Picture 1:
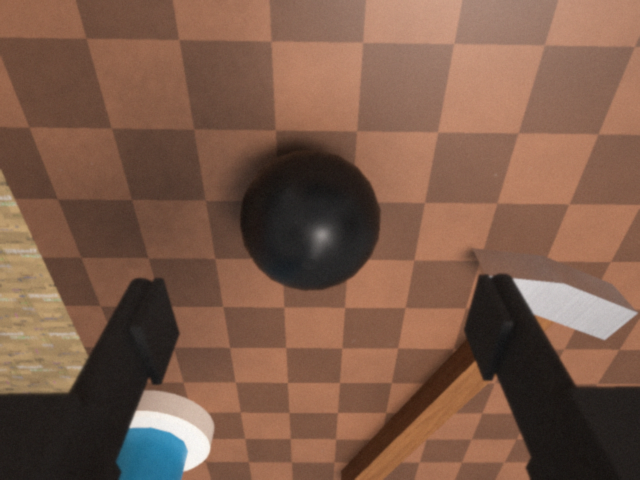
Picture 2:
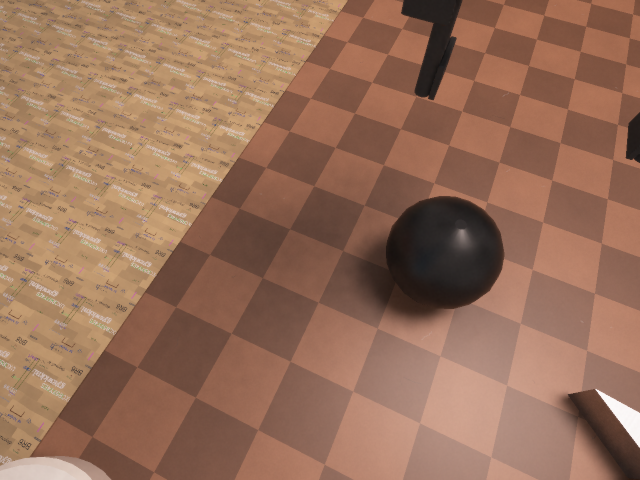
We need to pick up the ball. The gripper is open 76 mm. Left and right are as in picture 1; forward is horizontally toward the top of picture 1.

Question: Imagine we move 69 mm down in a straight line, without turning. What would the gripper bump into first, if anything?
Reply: Nothing
